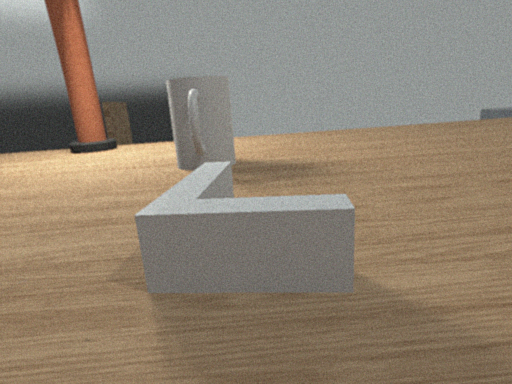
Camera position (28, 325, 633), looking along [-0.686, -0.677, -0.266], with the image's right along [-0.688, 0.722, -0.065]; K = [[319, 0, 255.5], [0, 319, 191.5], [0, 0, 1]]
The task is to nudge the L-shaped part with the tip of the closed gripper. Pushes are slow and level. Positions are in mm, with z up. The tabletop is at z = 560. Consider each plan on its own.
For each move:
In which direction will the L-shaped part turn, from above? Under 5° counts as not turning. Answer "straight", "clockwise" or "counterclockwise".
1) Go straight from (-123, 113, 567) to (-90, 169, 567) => straight
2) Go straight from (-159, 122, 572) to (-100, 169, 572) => straight
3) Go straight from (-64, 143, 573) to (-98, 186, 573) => clockwise
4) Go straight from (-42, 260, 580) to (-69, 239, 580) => counterclockwise
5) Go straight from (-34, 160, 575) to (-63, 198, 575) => straight
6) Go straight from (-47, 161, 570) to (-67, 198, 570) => straight
